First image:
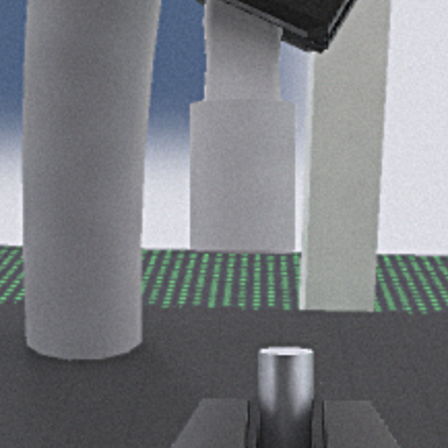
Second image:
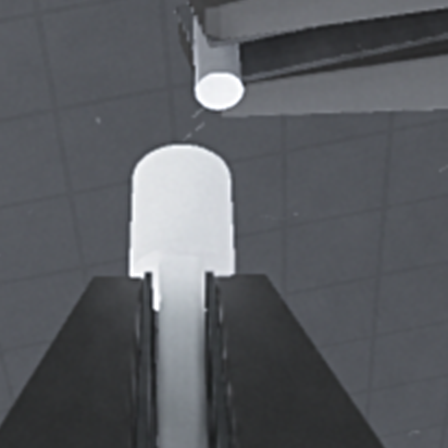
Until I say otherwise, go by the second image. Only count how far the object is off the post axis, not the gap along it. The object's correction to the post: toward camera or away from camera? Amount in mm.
Toward camera, 4.9 mm.

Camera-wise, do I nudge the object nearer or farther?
nearer

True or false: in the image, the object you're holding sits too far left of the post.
True
